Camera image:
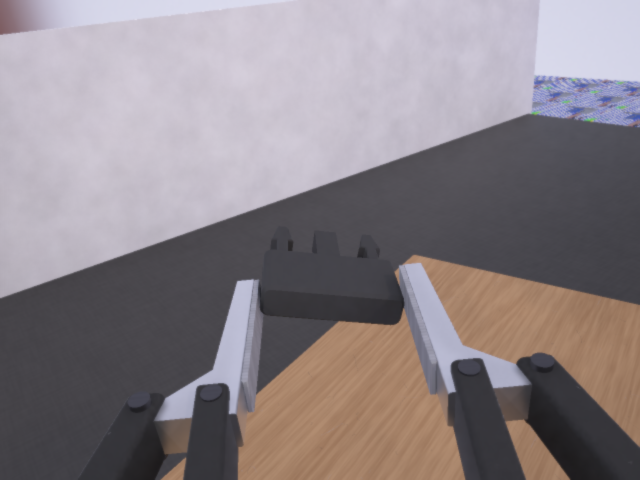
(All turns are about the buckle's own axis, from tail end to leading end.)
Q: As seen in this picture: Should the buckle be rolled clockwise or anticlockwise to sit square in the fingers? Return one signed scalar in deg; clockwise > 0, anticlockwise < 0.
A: -13
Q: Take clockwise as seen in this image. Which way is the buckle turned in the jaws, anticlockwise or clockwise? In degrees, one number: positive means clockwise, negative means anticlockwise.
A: +13
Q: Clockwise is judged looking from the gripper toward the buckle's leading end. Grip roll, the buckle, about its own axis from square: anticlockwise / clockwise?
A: Clockwise
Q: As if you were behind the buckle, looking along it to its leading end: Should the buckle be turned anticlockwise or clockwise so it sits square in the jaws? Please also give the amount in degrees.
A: Anticlockwise, 13 degrees
